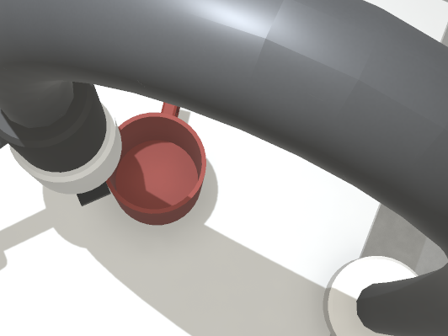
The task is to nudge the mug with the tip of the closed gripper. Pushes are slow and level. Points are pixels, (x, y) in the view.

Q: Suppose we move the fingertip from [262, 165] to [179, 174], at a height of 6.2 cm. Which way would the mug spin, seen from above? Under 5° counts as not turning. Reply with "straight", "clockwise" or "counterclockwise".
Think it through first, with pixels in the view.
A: In the view, it goes mostly left.
The center of mass is at [157, 167]. Projected to the push's height, it's at [156, 159].
The push's line passes below the center of mass.
Pushing left, below the center of mass, turns it clockwise.
Answer: clockwise
